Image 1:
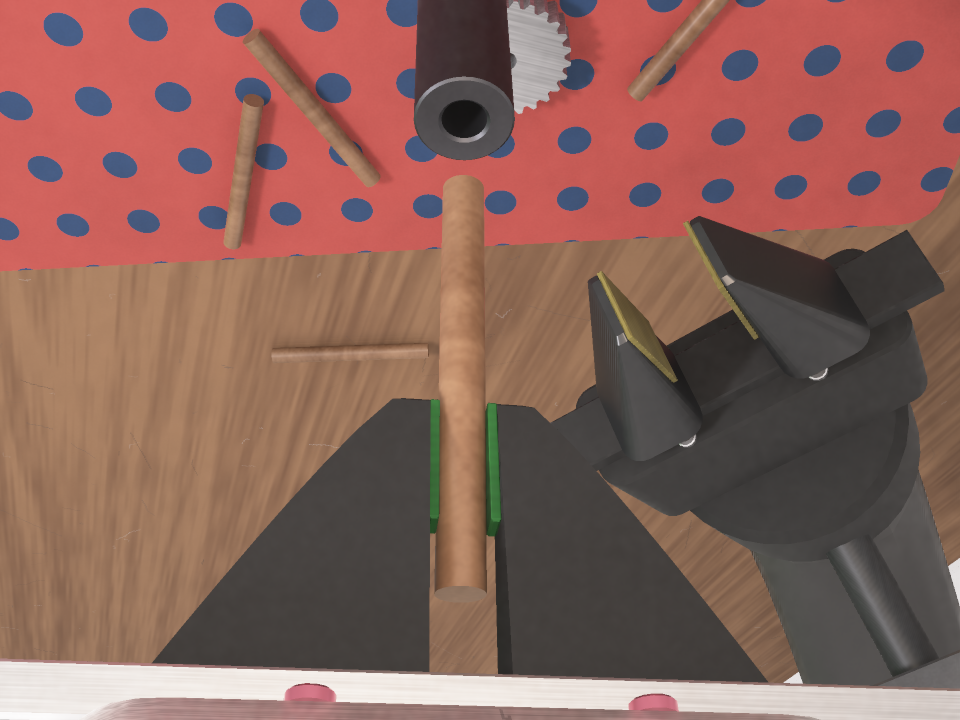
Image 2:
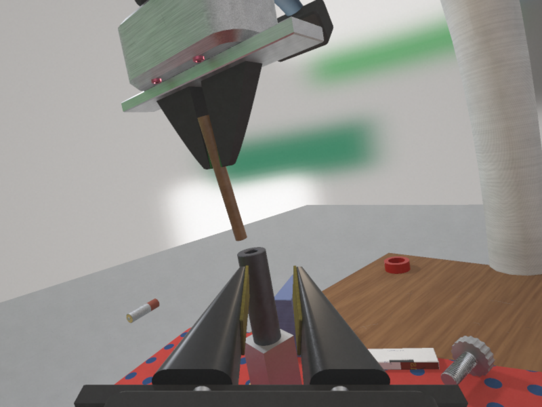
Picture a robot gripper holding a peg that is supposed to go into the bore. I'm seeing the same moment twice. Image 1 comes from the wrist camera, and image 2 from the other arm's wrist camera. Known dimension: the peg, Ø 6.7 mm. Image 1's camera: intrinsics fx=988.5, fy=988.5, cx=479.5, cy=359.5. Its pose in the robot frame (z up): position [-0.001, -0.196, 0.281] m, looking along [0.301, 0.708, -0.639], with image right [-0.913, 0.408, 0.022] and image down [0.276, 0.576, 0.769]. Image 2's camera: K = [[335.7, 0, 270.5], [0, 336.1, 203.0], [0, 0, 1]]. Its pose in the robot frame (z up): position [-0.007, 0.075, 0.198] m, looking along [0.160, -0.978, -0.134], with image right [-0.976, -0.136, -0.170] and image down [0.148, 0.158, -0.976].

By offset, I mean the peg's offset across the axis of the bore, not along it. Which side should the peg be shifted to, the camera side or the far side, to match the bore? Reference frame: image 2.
The far side, 4.6 mm.
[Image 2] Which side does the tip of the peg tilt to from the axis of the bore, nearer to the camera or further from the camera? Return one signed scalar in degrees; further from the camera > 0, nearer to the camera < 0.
6
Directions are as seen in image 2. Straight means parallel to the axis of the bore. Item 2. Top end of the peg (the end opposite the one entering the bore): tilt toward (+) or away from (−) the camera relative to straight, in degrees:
6°
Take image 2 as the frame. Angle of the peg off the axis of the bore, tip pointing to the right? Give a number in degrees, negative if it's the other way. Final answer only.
6
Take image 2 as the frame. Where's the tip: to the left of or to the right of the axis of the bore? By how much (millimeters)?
Left, 4.1 mm
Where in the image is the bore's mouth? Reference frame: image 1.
[464, 121]
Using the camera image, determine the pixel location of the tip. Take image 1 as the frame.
[463, 188]
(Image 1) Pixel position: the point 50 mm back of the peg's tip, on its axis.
[461, 470]
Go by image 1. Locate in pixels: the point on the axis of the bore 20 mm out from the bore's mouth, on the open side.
[465, 203]
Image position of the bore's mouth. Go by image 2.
[251, 251]
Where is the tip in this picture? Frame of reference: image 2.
[241, 238]
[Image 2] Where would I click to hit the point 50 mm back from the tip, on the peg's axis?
[214, 149]
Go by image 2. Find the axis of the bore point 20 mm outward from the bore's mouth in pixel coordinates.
[244, 217]
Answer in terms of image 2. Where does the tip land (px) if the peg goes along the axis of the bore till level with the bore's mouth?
[244, 254]
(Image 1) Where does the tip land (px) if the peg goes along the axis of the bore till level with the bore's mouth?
[462, 151]
